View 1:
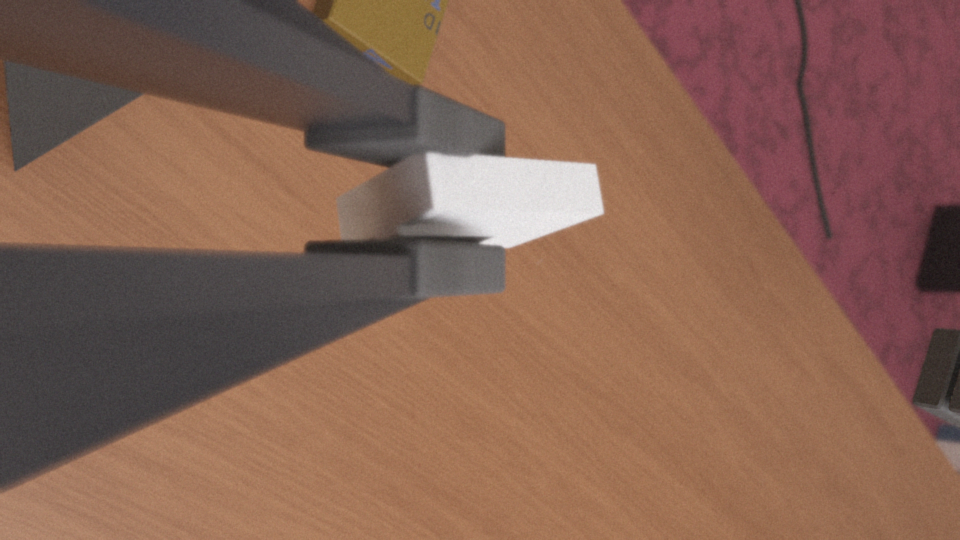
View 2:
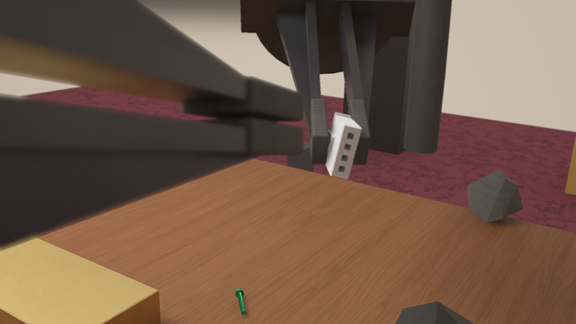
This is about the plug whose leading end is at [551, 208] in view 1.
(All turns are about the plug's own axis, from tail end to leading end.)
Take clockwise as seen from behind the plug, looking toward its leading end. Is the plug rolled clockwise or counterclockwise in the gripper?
counterclockwise
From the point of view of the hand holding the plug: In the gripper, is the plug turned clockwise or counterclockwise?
counterclockwise
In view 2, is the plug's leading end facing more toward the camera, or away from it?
toward
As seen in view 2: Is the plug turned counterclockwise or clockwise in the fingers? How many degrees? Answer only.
12 degrees clockwise
